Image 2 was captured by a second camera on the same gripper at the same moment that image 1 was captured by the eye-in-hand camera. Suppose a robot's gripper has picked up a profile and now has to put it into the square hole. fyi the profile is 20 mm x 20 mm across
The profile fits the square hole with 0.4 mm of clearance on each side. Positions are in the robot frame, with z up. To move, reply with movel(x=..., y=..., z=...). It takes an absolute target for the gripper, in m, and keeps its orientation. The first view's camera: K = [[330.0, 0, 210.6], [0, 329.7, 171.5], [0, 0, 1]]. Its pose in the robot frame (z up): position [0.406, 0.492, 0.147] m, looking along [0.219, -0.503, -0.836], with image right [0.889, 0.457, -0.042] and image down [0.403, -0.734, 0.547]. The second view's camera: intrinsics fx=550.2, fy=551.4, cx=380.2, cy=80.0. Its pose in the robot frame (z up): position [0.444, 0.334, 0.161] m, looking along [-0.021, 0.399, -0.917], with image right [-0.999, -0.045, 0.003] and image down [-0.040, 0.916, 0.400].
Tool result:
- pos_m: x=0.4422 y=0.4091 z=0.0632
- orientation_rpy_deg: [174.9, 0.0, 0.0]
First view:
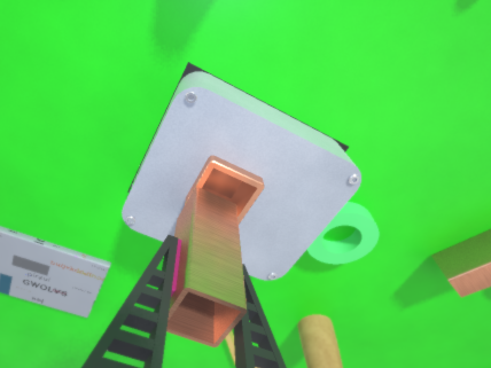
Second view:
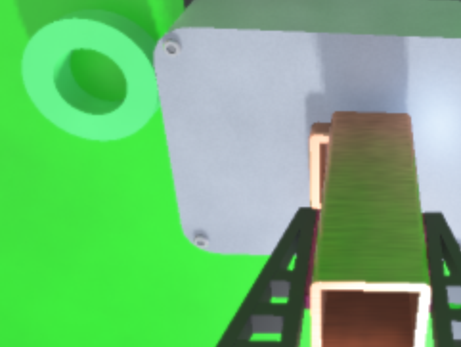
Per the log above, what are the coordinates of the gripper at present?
x=0.4422 y=0.4091 z=0.0632
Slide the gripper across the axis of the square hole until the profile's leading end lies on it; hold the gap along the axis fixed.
movel(x=0.4451, y=0.4195, z=0.0623)
